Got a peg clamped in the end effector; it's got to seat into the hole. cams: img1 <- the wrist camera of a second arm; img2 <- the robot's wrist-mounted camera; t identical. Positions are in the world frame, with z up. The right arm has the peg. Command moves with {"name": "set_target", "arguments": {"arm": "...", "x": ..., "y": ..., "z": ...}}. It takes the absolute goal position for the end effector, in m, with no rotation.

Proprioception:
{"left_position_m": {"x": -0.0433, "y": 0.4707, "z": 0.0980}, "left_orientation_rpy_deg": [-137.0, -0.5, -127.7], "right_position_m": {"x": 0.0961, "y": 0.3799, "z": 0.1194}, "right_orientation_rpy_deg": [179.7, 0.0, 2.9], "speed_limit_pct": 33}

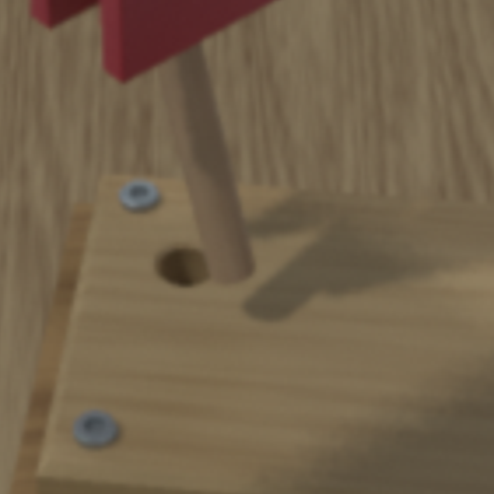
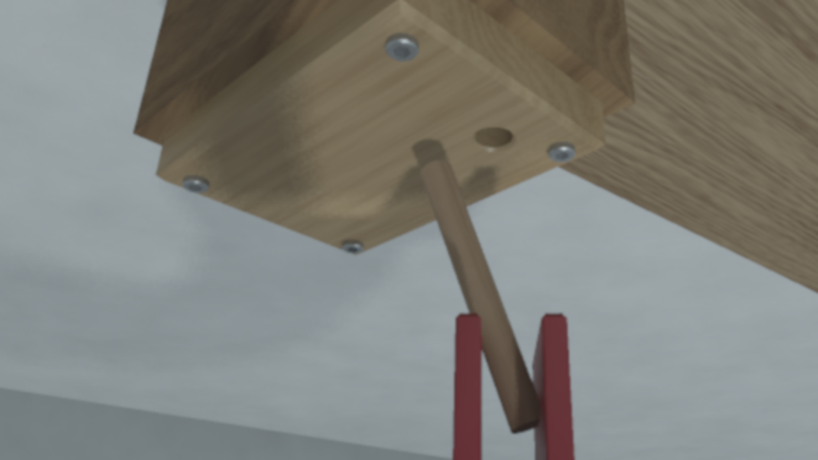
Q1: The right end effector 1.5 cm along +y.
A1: {"name": "set_target", "arguments": {"arm": "right", "x": 0.0961, "y": 0.3949, "z": 0.1194}}
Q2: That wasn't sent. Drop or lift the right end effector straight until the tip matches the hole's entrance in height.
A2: {"name": "set_target", "arguments": {"arm": "right", "x": 0.0961, "y": 0.3799, "z": 0.1125}}
